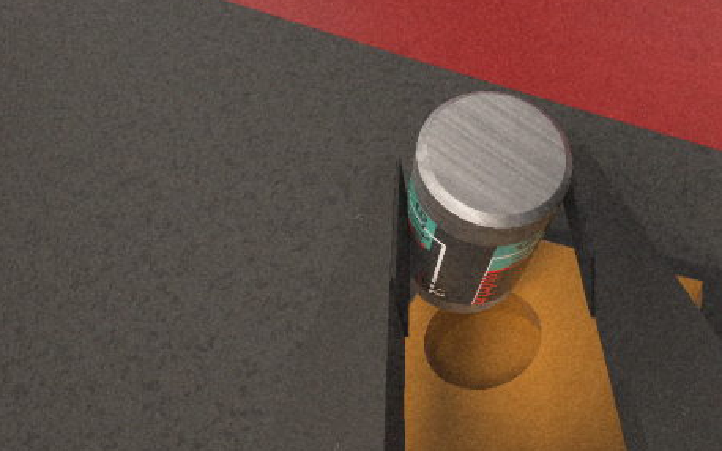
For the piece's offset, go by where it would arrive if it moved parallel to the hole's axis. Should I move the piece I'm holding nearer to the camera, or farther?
I should move it nearer.
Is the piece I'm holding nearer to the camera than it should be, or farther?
It's farther than it should be.
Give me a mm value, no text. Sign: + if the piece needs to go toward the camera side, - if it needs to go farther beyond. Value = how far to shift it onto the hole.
2.9
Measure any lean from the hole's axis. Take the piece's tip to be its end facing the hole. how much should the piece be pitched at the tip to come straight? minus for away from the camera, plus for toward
+19°
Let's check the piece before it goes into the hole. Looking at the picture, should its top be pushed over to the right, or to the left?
Left
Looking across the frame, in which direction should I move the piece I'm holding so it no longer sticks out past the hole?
To the left.
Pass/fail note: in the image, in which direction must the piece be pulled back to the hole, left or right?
Left
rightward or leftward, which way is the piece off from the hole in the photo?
rightward
